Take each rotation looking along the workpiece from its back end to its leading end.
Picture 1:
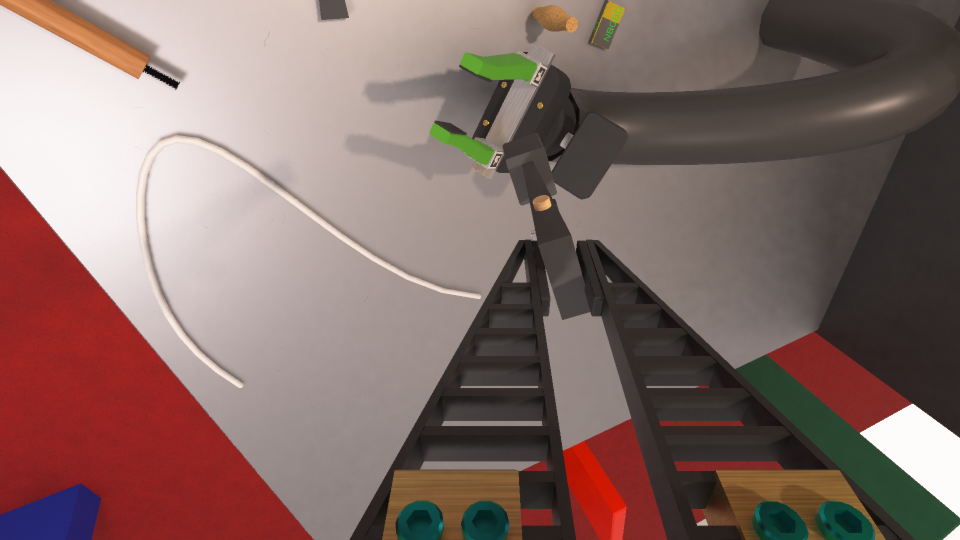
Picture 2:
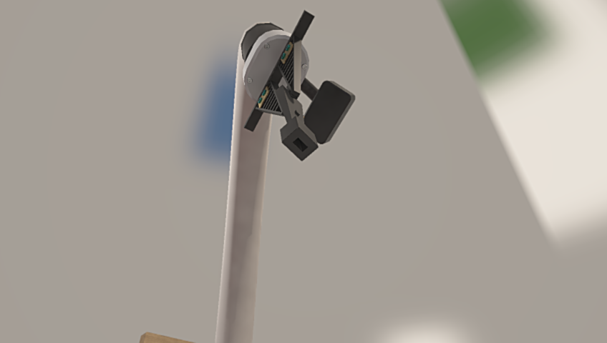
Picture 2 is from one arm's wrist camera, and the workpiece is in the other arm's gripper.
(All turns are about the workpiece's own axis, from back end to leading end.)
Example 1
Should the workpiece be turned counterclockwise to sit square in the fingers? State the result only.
No
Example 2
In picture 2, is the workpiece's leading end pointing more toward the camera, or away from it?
Toward
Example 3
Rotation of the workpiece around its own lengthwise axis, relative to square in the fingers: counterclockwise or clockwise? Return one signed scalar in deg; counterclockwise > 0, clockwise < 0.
+18.4
